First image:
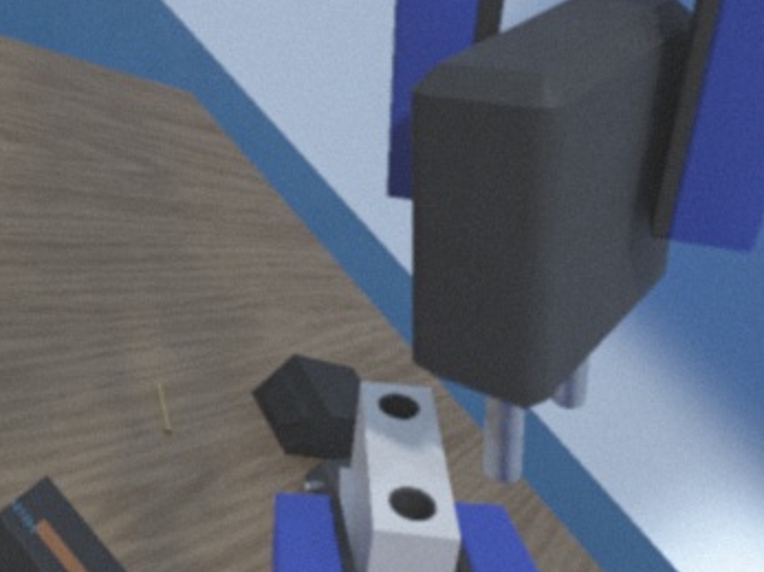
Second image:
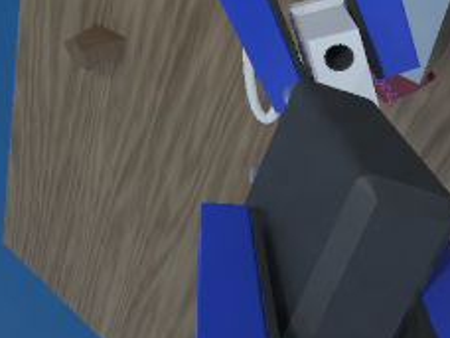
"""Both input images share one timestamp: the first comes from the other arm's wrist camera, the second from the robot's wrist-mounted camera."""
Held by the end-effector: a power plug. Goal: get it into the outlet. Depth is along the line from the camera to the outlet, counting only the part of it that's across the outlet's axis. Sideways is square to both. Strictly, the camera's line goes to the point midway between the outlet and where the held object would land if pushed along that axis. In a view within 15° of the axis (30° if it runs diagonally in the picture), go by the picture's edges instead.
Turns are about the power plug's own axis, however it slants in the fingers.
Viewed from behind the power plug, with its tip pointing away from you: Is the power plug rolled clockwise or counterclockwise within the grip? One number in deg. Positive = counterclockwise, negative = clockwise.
-17.9
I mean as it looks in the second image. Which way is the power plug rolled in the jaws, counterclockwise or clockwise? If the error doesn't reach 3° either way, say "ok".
clockwise
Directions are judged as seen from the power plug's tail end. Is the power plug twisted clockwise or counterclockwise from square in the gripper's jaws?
clockwise
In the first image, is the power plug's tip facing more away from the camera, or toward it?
away
